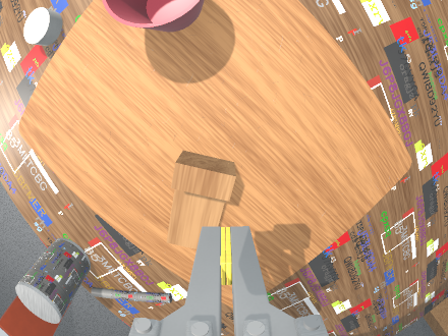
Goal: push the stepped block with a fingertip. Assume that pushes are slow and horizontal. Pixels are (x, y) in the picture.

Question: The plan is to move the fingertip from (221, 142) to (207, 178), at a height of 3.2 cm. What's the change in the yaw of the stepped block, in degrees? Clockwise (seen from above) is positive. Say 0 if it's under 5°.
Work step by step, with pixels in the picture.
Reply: In the picture, it goes mostly down.
The center of mass is at (200, 194). Projected to the push's height, it's at (198, 201).
The push's line passes through the center of mass.
Pushing down, through the center of mass, slides it with almost no turn.
Answer: 0
